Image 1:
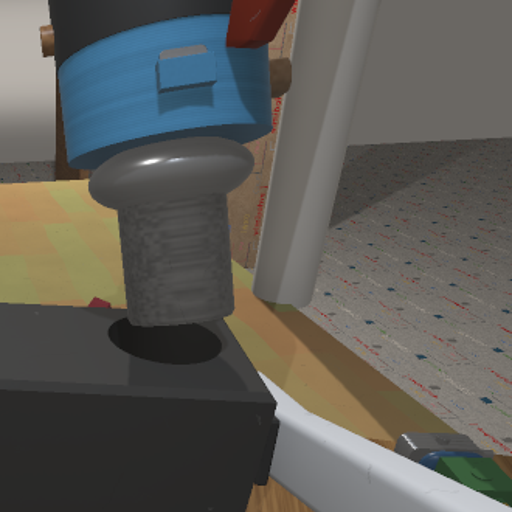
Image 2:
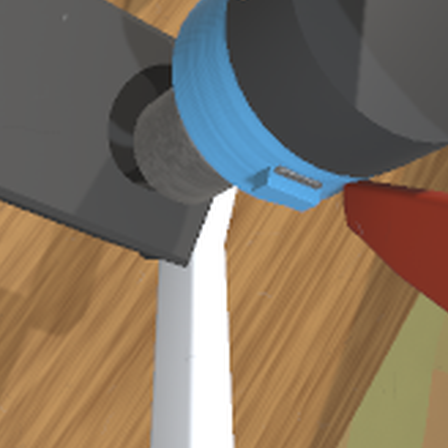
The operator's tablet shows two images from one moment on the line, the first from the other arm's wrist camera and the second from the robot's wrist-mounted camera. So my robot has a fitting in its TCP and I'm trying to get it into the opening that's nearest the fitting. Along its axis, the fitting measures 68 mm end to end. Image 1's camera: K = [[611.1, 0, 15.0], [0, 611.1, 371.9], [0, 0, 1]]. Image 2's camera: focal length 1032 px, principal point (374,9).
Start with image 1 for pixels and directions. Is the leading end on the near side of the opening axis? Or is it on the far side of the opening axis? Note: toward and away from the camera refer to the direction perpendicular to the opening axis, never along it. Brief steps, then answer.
Image 1: leading end at (180,318), opening at (164,337)
Image 2: leading end at (183,149), opening at (166,126)
Let g be the gap along the axis, d the offset away from image 1's camera, and s the offset to the right in image 1
s ≈ 2.6 mm
In image 1 it looks 4.5 mm out along the axis: 0.91 g + 0.42 d = 4.5
In image 2 it looks 3.7 mm across the axis (down is positive): -0.86 d + 0.51 s = 3.7
Solving: g = 6.2 mm, d = -2.8 mm
Answer: Near side

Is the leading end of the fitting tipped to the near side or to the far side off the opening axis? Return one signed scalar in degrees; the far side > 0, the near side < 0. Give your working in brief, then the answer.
If it were straight, the fitting would be seen about 67° from end-on
It's seen about 83° from end-on
Its tail end leans 83 - 67 = 16° to the far side, so its leading end points to the near side
Answer: -16

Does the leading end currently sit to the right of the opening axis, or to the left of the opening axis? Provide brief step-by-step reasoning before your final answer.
Leading end at (180,318), opening at (164,337)
Gap along the axis ≈ 6.2 mm
Pushed straight in, it lands at (175,344)
Its miss has a component of 12.7 px right
Scale that way ≈ 4.79 px/mm
Offset = 12.7 / 4.79 = 2.7 mm
Answer: Right

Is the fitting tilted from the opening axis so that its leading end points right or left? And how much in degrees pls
Right, 15°

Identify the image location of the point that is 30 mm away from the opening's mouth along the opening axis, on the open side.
(188,198)

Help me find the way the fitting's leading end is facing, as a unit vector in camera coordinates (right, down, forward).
[0.13, 0.98, 0.17]

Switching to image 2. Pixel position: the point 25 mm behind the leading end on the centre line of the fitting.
(252,106)

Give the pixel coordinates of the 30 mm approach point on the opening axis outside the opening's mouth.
(255,138)

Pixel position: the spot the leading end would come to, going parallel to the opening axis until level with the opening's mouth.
(167,146)

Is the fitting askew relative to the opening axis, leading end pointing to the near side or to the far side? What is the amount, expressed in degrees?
Far side, 5°

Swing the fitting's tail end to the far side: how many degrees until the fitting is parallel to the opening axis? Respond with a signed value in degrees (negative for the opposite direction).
5
